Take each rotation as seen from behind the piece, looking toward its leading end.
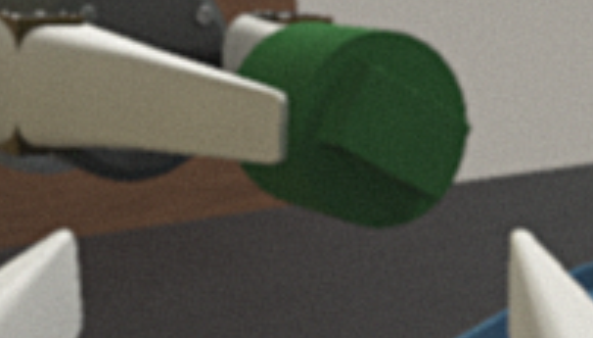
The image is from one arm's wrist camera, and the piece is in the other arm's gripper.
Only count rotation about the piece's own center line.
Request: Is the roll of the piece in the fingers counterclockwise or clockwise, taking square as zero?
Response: Counterclockwise
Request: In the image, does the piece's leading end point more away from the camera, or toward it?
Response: Toward
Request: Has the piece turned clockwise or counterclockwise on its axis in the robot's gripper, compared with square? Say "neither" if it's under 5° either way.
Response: Counterclockwise
